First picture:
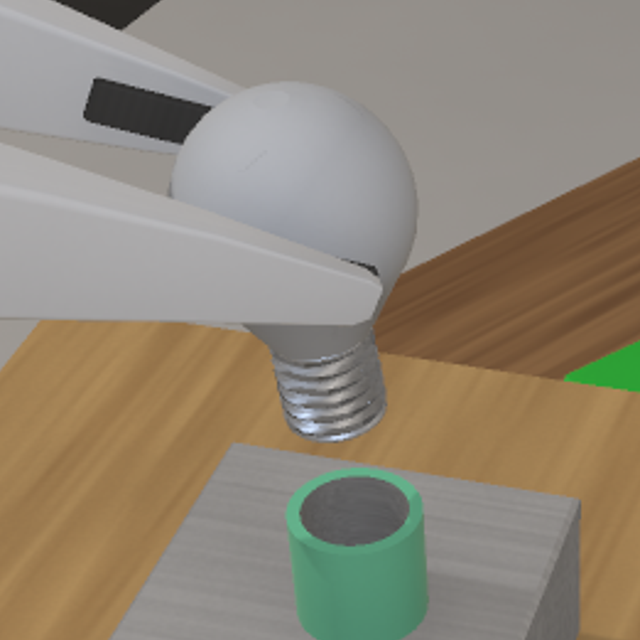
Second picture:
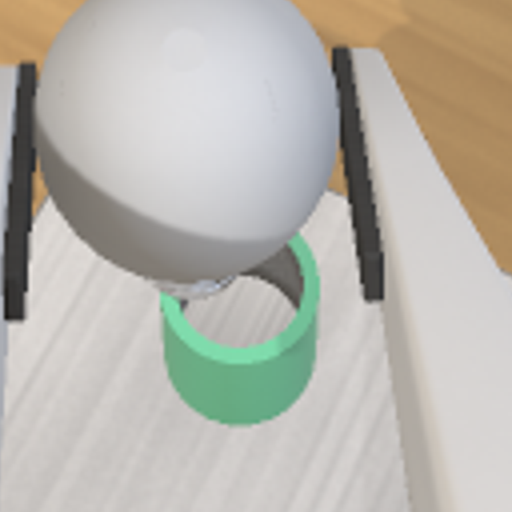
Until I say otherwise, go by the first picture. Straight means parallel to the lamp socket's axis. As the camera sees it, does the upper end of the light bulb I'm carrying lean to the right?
No
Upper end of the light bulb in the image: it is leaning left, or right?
left
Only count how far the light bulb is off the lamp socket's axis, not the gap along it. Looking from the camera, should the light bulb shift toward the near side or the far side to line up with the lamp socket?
Near side
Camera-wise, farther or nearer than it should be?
Farther
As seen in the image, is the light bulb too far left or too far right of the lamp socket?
Too far left
